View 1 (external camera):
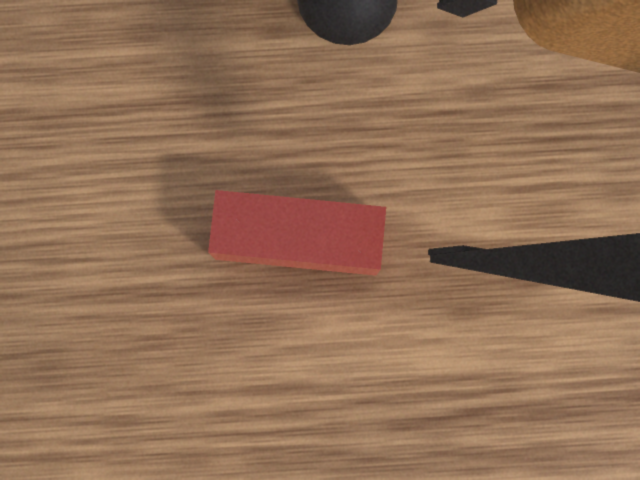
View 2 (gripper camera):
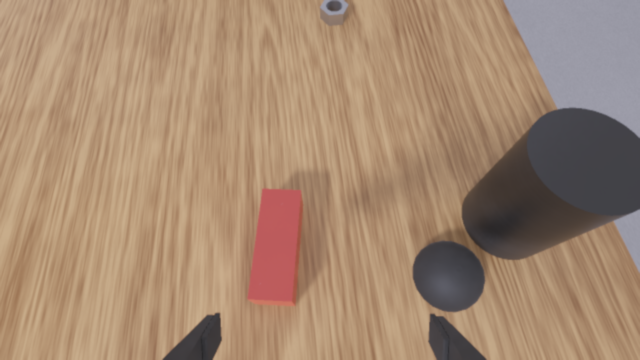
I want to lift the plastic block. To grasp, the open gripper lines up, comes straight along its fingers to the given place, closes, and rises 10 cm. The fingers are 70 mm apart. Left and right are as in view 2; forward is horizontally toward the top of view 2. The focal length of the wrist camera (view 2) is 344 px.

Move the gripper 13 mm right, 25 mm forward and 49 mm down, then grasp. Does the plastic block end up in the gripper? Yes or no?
No

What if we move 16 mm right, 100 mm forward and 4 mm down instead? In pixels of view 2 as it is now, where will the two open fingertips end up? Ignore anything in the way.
(284, 98) and (432, 97)

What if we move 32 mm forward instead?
(231, 235) and (417, 235)

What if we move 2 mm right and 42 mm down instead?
(251, 331) and (408, 332)

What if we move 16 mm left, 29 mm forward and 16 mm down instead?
(202, 253) and (370, 254)
